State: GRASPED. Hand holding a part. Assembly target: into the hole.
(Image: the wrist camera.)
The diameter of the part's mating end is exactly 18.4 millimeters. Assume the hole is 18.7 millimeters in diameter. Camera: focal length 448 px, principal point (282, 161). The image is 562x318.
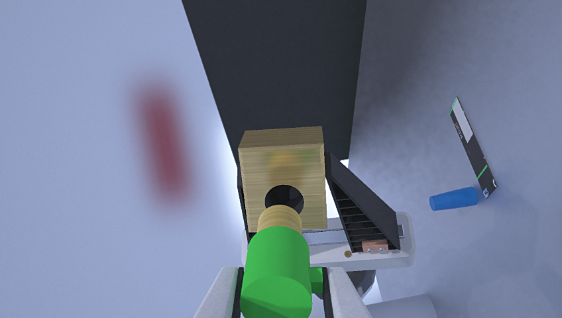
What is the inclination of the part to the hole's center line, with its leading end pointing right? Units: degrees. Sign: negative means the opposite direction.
-2
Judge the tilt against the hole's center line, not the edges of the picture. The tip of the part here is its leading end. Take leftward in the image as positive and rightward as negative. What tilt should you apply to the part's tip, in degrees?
-2°
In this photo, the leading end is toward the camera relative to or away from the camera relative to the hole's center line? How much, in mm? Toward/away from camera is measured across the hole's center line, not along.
toward, 1.7 mm
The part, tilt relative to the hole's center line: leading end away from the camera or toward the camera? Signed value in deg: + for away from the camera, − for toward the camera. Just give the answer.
-2
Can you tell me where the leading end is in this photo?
(279, 222)
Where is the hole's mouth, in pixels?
(284, 202)
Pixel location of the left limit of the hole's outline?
(264, 200)
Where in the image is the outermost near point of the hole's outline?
(286, 184)
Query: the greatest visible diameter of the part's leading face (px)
41 px
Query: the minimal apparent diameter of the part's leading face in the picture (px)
35 px
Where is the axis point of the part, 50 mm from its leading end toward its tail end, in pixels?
(275, 305)
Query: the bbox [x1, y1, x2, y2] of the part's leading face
[259, 204, 300, 239]
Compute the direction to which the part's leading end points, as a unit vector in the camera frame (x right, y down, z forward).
[0.02, -0.41, 0.91]
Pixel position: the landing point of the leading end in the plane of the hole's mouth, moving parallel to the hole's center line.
(282, 199)
